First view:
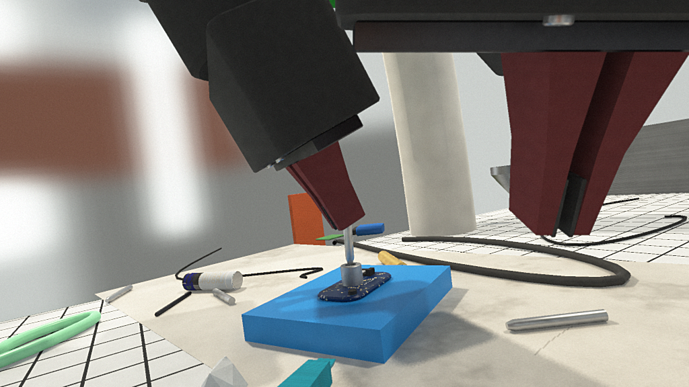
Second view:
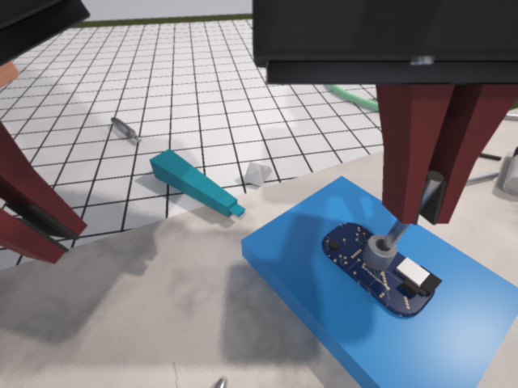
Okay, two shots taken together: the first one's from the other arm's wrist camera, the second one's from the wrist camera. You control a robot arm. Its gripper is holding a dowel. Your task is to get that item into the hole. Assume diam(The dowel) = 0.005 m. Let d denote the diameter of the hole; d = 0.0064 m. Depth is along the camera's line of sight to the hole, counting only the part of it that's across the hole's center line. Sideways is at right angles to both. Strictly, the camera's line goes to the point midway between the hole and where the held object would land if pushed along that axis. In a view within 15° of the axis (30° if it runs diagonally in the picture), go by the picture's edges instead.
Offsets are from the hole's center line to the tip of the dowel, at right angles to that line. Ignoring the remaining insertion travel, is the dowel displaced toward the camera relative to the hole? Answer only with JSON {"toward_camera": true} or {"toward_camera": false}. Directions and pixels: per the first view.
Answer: {"toward_camera": false}
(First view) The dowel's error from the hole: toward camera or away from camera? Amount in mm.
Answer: Away from camera, 2 mm.
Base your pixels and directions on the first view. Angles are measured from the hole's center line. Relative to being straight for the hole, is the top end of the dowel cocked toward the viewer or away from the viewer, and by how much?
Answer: Away from the viewer, 3°
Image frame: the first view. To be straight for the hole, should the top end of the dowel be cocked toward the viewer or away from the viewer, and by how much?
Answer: Toward the viewer, 3°
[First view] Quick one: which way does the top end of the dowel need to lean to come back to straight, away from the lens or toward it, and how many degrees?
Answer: Toward the lens, 3°
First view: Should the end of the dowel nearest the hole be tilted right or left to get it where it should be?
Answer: right
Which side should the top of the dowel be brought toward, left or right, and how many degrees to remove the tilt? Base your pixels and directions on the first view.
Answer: Left, 3°
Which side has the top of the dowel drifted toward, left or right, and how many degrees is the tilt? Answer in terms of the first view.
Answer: Right, 3°
